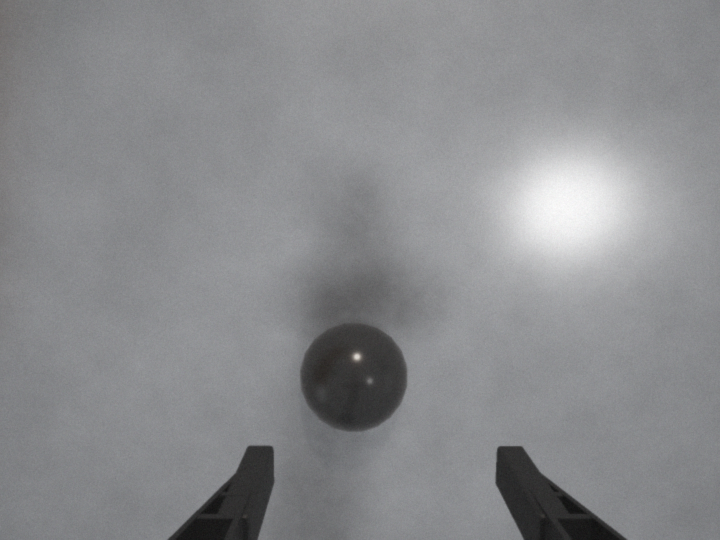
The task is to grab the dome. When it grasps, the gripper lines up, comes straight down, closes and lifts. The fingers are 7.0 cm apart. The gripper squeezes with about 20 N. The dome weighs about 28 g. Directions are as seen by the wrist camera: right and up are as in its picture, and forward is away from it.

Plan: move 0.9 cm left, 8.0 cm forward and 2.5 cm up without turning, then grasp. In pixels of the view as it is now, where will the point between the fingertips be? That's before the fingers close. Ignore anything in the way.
[358, 345]

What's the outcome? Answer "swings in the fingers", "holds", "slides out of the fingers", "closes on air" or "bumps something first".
slides out of the fingers

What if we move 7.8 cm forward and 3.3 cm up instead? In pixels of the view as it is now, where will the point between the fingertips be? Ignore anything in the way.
[376, 328]

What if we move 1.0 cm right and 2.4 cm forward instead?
[409, 437]

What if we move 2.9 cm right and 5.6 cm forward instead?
[444, 411]

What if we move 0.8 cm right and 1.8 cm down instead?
[411, 523]
